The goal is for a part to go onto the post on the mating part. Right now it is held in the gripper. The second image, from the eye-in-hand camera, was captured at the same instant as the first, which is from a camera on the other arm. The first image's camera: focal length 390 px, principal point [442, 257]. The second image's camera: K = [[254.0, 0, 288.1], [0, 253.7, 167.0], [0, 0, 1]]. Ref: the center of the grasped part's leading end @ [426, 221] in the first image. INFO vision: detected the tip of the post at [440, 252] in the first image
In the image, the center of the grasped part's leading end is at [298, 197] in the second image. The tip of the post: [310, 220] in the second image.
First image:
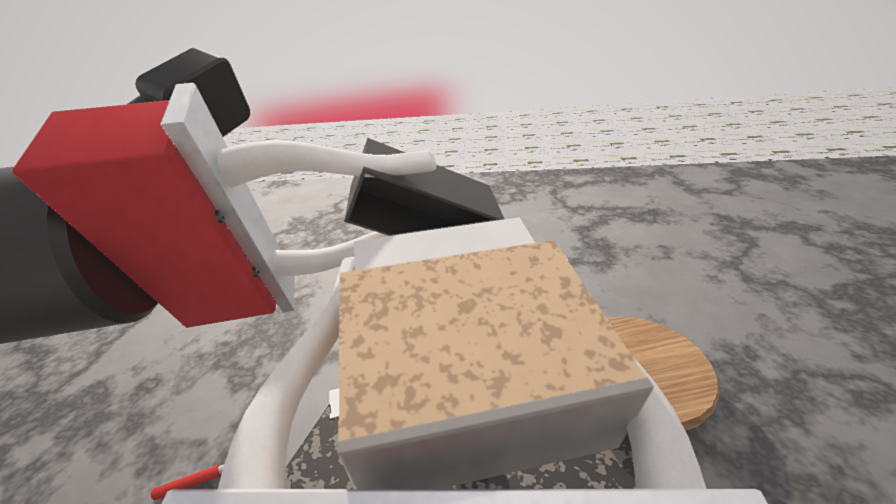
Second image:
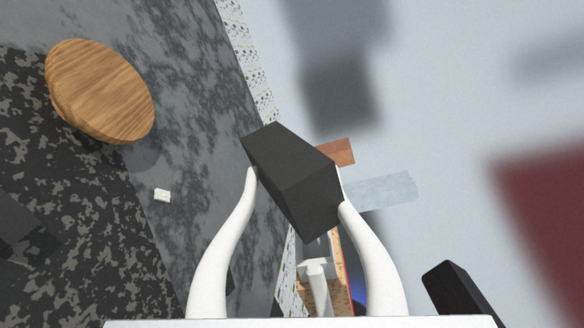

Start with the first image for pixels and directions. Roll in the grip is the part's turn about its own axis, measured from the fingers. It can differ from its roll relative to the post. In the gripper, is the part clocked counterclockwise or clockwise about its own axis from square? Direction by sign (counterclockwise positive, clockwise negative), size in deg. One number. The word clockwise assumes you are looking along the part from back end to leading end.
25.9
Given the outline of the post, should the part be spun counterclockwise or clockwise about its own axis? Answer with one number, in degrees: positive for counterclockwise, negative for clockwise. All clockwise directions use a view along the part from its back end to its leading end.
-27.2
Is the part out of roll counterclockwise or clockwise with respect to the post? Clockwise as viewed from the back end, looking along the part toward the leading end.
counterclockwise
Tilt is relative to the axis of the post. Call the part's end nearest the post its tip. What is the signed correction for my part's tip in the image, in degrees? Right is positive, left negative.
4.0°
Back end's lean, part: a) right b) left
a
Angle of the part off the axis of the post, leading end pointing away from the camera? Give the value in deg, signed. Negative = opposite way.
-5.0
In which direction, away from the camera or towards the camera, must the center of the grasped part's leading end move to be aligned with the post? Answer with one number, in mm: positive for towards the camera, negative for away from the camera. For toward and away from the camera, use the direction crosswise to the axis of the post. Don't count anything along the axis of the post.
2
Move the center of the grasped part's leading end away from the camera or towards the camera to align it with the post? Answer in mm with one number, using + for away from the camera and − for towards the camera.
-2
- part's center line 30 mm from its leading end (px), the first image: [421, 188]
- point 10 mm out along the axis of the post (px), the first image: [434, 235]
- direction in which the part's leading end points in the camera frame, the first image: [0.11, 0.59, -0.80]
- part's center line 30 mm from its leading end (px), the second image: [280, 153]
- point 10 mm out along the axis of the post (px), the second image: [307, 210]
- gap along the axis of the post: 23 mm
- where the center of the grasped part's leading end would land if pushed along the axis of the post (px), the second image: [306, 222]
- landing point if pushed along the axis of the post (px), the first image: [437, 258]
